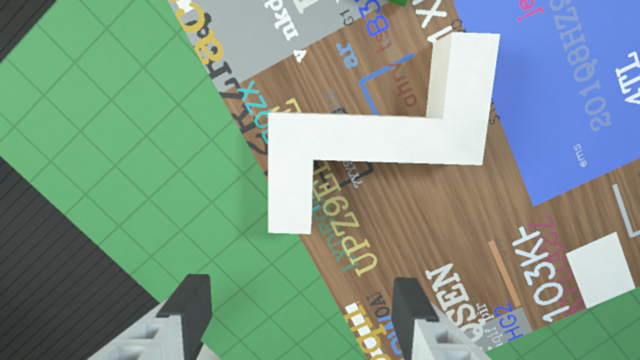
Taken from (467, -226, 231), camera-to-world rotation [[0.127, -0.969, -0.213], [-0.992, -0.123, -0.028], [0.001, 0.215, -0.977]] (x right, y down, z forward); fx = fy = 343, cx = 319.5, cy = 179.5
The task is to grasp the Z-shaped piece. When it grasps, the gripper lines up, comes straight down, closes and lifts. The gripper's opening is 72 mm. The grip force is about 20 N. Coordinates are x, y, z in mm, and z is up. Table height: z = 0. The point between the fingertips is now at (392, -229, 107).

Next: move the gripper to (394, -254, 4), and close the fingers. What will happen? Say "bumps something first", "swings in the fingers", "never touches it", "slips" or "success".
bumps something first

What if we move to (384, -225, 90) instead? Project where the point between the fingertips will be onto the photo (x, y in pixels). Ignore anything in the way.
(293, 289)

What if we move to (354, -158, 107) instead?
(121, 359)
